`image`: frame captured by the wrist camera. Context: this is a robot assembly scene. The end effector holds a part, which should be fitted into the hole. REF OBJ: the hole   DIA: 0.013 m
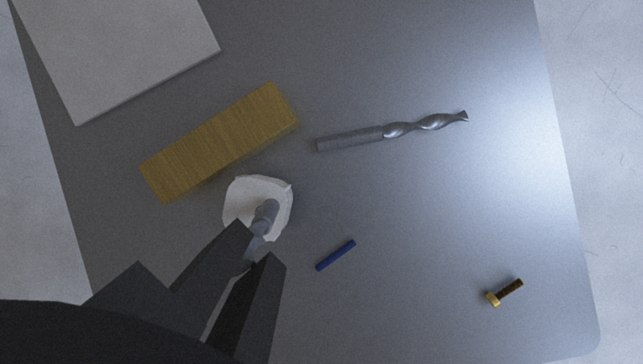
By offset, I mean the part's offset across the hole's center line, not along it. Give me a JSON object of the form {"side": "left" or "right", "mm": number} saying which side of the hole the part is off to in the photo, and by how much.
{"side": "right", "mm": 6.9}

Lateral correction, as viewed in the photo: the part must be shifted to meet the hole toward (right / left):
Left

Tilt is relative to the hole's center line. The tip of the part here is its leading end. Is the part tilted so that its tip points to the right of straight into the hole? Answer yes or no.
no

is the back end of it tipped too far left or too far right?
right

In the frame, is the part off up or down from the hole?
up

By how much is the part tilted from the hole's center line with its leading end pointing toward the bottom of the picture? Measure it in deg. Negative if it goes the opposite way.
-5

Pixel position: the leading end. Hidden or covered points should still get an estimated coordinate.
[271, 206]

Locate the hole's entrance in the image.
[263, 214]

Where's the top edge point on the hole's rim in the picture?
[262, 204]

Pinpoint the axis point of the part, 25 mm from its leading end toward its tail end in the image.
[266, 215]

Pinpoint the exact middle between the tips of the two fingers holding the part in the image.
[244, 258]

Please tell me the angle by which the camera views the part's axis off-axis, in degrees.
15°

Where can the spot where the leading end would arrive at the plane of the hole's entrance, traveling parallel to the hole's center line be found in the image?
[272, 205]

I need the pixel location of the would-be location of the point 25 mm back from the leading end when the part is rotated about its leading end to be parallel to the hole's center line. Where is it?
[263, 212]
